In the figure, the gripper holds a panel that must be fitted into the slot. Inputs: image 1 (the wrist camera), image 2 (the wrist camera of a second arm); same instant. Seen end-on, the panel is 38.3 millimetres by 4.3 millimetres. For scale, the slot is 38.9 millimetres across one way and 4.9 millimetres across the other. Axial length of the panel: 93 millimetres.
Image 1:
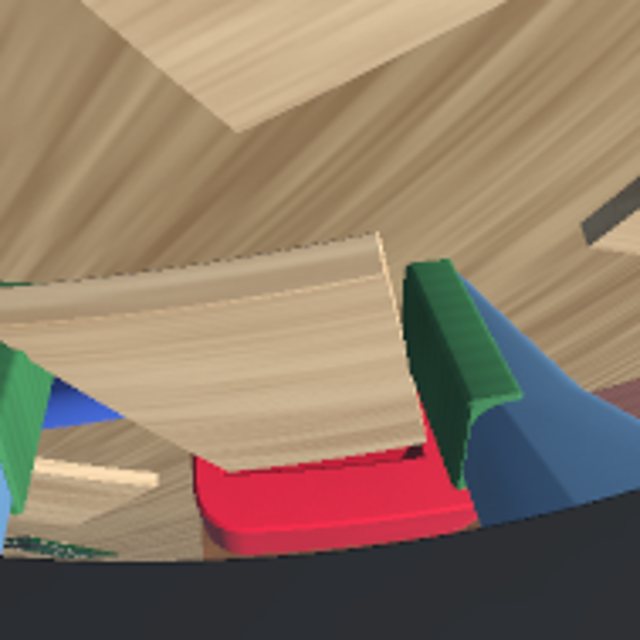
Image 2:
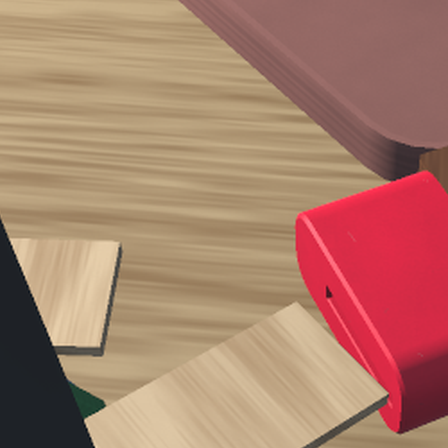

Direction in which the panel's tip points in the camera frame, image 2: [0.78, -0.49, 0.40]
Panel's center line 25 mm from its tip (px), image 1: (302,427)
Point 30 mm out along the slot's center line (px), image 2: (252,384)
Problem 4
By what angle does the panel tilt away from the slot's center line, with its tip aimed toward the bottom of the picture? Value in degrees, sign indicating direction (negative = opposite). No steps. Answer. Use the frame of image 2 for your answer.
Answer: -9
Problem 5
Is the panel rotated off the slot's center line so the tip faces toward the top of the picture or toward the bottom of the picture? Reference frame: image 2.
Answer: Up
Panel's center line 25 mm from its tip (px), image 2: (264,396)
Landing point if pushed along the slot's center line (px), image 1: (323,455)
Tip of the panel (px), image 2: (341,351)
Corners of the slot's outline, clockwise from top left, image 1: (223,449), (418,433), (422,455), (224,472)
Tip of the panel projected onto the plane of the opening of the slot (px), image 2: (358,345)
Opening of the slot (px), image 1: (323,455)
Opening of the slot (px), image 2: (358,345)
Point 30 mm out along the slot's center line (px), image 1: (338,412)
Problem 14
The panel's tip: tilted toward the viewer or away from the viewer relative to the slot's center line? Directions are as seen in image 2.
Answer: Away
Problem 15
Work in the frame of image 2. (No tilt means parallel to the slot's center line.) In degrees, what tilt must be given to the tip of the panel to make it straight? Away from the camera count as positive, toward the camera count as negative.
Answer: -11°
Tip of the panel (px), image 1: (325,449)
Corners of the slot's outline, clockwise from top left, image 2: (327,287), (391,395), (390,406), (327,298)
